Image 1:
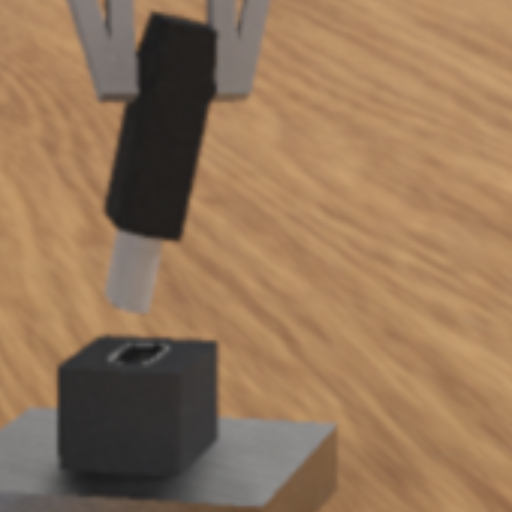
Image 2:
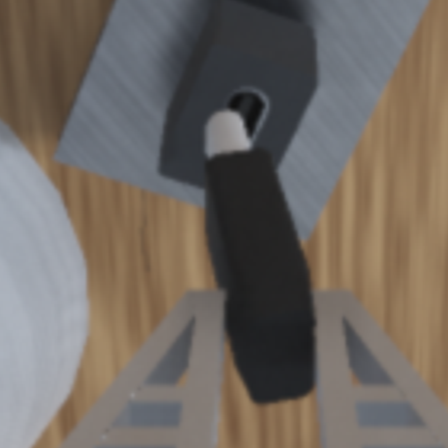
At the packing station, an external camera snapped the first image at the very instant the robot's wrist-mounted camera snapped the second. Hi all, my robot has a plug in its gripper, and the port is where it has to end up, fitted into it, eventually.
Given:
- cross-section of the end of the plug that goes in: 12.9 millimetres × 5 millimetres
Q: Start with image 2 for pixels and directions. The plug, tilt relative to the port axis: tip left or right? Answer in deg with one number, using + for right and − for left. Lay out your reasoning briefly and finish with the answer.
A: Tip at (224,148)
30 mm back along its center line: (269,308)
If it were straight, that would be at (215,311)
The difference has a component of 53.8 px right
At about 8.58 px/mm, that's 53.8 / 8.58 = 6.3 mm
Its back end leans asin(6.3 / 30) = 12° that way, so its tip points left
Final answer: -12

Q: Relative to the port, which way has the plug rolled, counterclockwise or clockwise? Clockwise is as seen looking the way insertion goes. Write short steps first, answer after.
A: Across its tip, its midline runs from (207,150) to (242,146)
Matched to the port, that would run from (208,145) to (240,151)
So it's rolled about 22° counterclockwise
Final answer: Counterclockwise

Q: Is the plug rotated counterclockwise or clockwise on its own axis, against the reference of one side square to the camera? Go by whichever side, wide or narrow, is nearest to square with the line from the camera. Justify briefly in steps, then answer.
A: Across its tip, its midline runs from (207,150) to (242,146)
Square to the camera, that would run from (207,153) to (241,143)
So it's rolled about 12° clockwise
Final answer: Clockwise
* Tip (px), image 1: (125,304)
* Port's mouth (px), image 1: (139,353)
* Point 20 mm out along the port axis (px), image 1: (138,201)
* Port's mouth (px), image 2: (237,127)
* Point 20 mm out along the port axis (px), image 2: (233,221)
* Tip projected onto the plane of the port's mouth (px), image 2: (226,120)
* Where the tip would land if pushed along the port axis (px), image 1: (126,352)
